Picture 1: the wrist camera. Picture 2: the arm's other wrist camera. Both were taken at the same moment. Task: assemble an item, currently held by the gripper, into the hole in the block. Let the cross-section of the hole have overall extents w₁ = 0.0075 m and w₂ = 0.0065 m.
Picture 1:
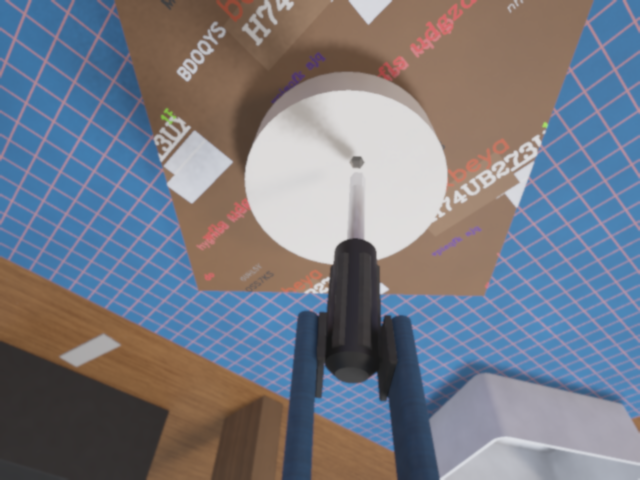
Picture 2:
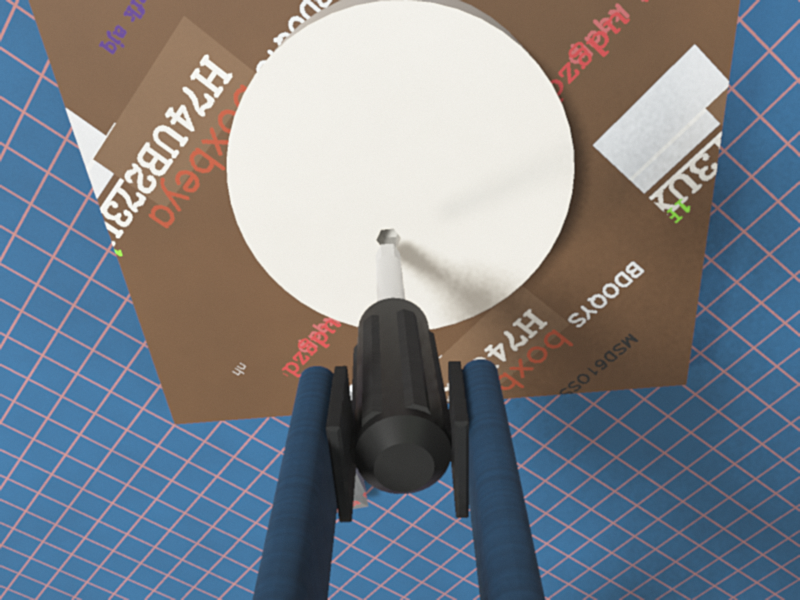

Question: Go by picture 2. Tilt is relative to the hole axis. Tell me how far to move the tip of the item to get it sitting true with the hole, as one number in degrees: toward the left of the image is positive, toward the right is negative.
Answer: -2°

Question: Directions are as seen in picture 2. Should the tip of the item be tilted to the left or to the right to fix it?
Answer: The tip should be tilted to the right.

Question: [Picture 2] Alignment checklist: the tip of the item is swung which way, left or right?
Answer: left

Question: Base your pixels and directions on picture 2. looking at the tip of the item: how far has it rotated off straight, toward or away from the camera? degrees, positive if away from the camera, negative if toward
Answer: +6°

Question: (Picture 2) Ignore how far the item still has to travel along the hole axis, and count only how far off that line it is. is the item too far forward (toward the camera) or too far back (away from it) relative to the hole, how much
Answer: too far forward, 1.0 mm

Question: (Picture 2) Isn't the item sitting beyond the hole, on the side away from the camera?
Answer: No
